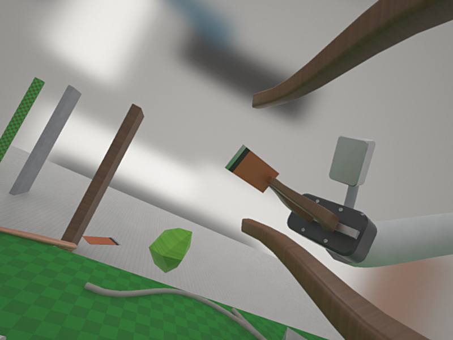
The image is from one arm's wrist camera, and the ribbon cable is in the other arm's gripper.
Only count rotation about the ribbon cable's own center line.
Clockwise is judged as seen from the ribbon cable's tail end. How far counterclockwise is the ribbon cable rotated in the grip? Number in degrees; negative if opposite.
17
